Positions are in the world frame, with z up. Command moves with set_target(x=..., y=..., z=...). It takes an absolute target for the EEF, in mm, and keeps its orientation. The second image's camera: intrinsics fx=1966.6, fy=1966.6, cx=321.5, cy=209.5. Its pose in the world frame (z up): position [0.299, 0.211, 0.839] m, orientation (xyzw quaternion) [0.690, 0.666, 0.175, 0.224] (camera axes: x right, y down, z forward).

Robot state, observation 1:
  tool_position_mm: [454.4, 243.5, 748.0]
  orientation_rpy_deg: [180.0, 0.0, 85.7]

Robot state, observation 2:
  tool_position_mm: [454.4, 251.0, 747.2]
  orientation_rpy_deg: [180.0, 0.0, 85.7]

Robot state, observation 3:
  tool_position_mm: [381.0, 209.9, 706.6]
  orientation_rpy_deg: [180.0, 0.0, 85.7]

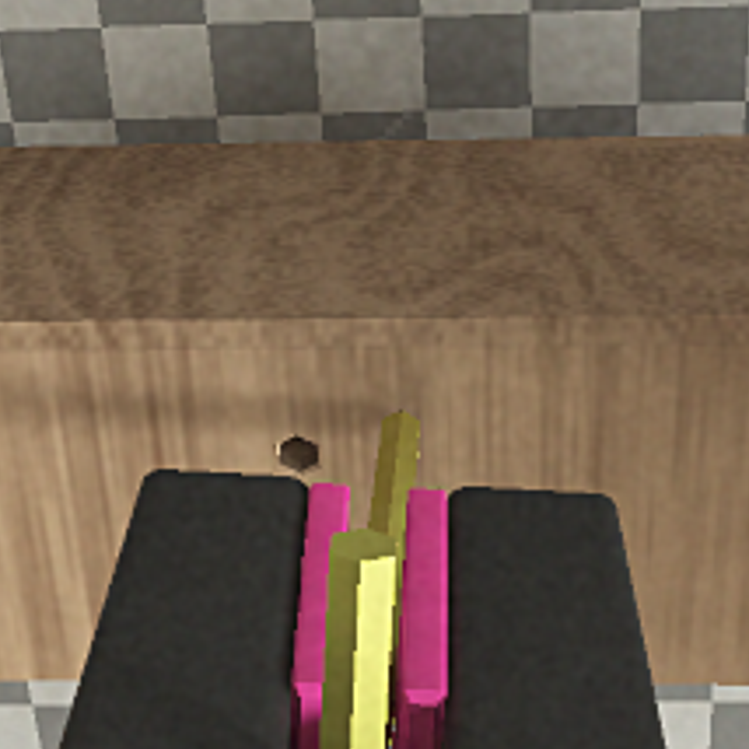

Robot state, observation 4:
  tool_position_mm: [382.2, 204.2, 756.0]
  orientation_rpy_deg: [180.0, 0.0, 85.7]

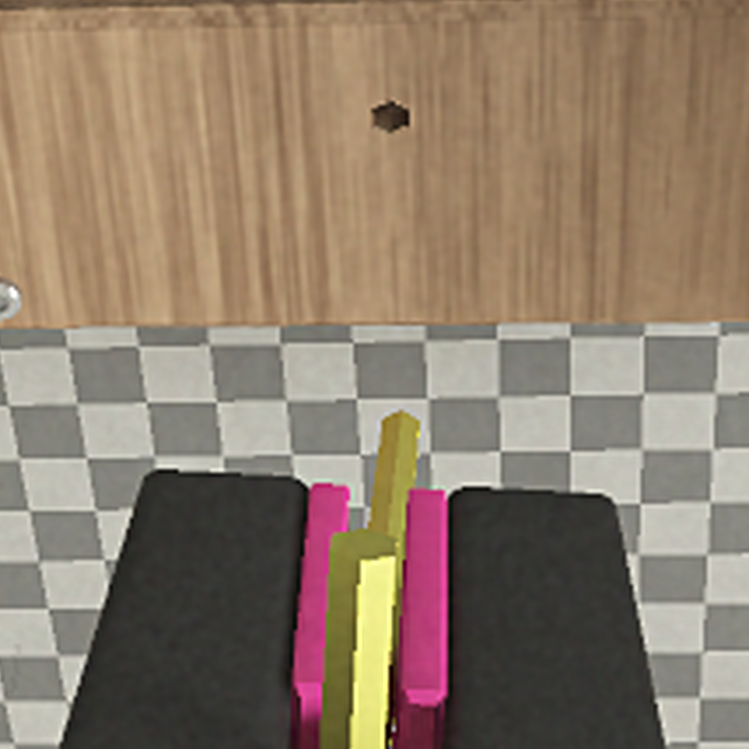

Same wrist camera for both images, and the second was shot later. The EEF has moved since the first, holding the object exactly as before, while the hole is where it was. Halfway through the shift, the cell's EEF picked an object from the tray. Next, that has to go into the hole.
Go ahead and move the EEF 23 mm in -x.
set_target(x=359.2, y=204.2, z=756.0)
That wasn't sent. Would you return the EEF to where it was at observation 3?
set_target(x=381.0, y=209.9, z=706.6)
